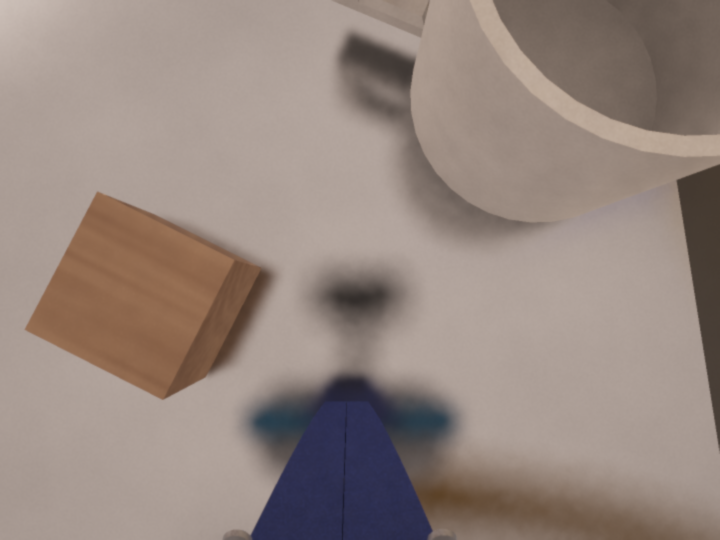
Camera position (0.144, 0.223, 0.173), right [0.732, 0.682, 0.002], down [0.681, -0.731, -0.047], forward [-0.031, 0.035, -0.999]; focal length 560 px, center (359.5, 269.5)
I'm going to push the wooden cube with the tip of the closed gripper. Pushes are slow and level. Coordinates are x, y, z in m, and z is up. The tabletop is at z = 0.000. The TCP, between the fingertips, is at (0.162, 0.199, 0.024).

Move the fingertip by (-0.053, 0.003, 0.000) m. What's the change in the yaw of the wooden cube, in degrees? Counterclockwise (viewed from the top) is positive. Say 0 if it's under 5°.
20

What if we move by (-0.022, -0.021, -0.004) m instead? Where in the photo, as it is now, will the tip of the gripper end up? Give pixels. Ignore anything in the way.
(234, 409)

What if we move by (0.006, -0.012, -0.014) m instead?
(336, 445)
